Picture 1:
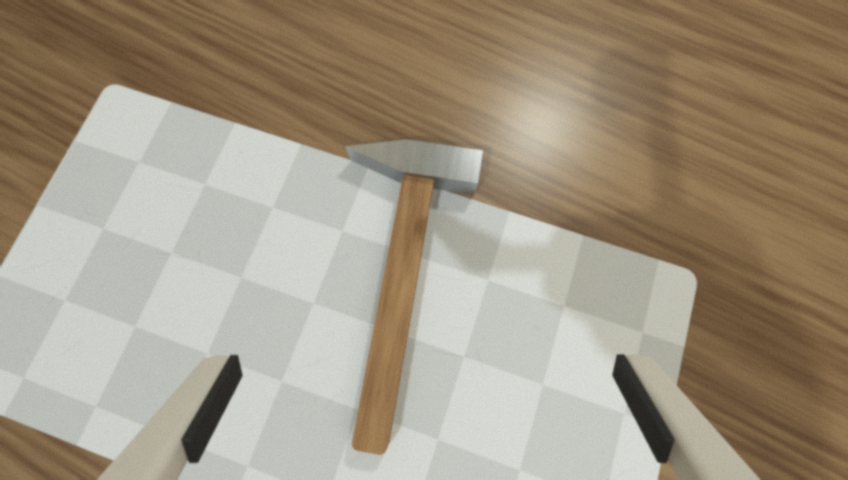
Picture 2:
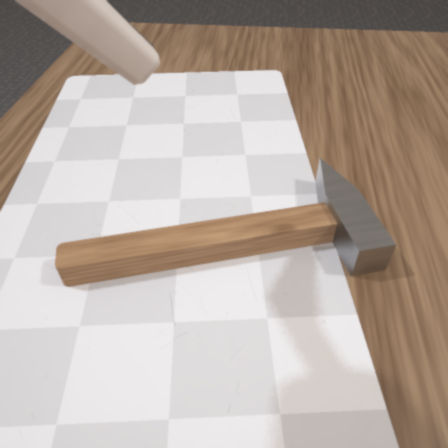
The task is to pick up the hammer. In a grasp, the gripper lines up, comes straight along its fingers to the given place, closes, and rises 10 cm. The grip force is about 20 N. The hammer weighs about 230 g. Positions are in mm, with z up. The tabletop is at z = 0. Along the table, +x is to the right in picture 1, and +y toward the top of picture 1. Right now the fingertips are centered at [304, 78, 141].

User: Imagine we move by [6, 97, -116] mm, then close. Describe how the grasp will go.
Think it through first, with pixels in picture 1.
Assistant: Open fingertips: [351, 181] and [524, 180]
Their height above the table: 24 mm
Way in: clear.
Between the pads: nothing. They close 3 mm short of it.
Answer: The fingers miss it, and close on air.

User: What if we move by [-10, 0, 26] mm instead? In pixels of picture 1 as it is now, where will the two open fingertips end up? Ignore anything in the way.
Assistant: [143, 367] and [615, 366]

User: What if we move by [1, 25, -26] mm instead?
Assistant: [284, 284] and [578, 283]
